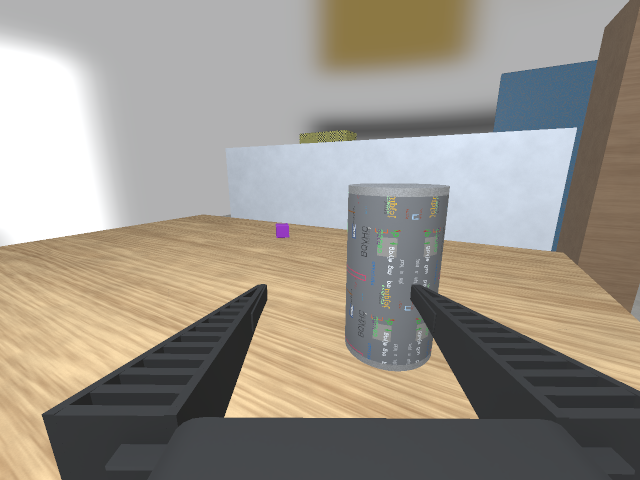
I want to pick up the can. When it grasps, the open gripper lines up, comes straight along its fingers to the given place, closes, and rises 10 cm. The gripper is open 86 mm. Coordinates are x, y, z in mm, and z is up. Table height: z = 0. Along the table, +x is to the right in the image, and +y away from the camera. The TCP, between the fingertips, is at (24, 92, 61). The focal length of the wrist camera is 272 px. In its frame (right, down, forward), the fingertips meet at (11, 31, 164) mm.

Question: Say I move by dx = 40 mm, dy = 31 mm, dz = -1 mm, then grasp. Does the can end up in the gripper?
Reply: Yes
